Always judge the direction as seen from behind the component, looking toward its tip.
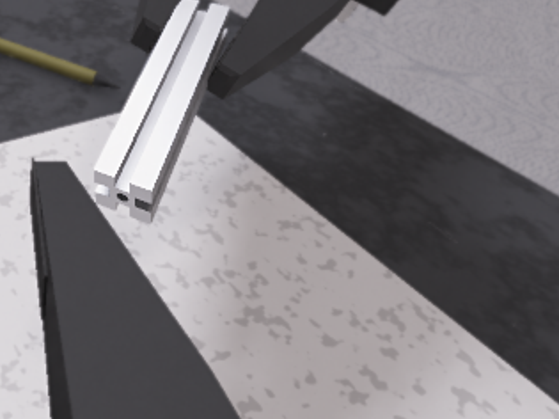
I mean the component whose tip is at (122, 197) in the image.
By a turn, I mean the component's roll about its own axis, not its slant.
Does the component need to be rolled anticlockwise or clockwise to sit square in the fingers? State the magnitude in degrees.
anticlockwise, 18 degrees
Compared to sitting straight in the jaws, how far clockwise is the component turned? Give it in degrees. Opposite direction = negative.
18
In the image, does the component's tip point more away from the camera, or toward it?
toward
